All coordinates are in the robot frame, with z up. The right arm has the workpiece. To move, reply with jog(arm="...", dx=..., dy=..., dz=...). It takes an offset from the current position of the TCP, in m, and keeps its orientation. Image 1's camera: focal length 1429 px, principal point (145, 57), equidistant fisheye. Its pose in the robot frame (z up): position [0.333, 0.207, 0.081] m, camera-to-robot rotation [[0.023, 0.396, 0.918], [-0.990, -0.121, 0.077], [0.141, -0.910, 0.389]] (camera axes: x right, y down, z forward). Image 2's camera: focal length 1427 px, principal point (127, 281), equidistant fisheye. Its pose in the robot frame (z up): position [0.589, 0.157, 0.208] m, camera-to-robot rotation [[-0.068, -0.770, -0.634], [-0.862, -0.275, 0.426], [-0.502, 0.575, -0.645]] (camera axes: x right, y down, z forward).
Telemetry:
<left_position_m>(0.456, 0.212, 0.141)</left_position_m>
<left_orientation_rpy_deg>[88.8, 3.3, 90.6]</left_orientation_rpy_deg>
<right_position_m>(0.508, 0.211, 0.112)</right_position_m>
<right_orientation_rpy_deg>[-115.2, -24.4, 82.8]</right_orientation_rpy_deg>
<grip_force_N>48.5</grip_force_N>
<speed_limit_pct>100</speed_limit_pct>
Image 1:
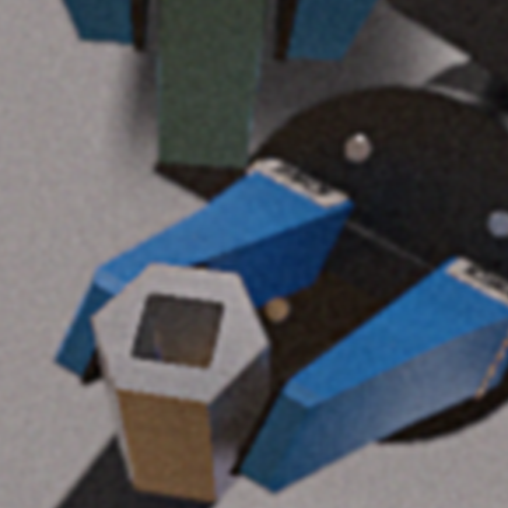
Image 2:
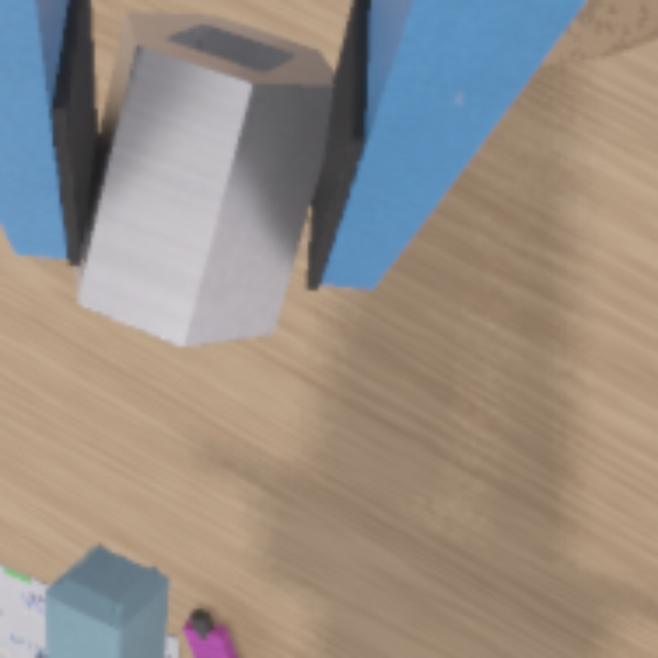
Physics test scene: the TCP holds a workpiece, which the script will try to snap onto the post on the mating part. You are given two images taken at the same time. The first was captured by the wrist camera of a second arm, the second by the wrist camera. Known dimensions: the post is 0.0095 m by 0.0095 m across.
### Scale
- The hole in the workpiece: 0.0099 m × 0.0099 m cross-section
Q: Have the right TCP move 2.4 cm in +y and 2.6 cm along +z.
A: jog(arm="right", dx=0.000, dy=0.024, dz=0.026)
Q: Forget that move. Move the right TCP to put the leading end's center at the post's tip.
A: jog(arm="right", dx=-0.024, dy=-0.001, dz=0.016)
